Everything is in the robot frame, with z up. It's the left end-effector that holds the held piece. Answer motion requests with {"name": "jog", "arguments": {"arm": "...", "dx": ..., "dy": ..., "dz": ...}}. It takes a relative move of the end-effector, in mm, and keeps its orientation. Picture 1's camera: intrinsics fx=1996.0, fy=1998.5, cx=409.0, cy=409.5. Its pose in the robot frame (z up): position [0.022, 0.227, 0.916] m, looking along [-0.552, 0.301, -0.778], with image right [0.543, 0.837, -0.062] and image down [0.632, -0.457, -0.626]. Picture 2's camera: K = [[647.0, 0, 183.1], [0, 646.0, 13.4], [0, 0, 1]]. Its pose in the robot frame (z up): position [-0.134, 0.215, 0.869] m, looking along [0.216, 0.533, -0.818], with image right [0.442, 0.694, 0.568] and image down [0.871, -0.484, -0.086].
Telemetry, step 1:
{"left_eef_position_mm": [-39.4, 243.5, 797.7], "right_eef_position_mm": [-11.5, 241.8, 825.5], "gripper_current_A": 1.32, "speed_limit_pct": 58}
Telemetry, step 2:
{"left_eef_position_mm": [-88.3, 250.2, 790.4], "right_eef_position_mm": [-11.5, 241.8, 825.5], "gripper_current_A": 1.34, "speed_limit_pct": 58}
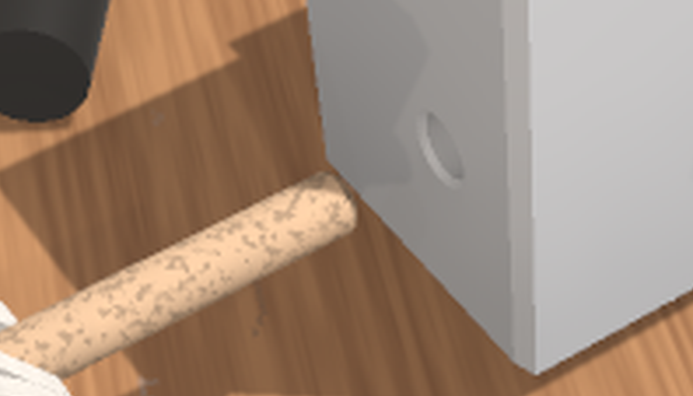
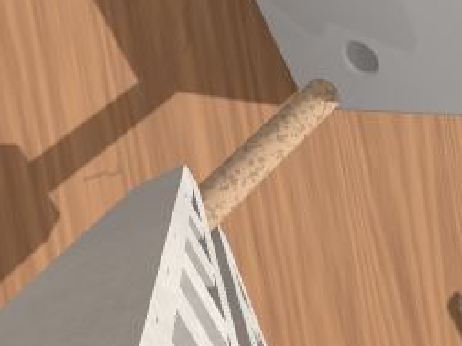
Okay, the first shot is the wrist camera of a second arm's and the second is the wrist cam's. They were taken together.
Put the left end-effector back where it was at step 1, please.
{"name": "jog", "arguments": {"arm": "left", "dx": 48.9, "dy": -6.7, "dz": 7.3}}
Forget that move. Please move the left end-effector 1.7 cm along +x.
{"name": "jog", "arguments": {"arm": "left", "dx": 17.0, "dy": 0.0, "dz": 0.0}}
